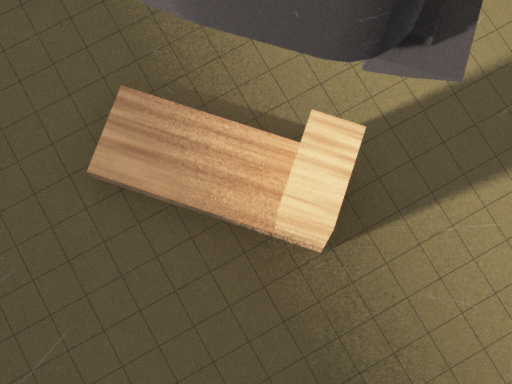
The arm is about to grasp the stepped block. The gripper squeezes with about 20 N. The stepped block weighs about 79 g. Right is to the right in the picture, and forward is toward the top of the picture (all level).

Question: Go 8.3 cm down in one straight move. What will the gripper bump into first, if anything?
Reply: The stepped block
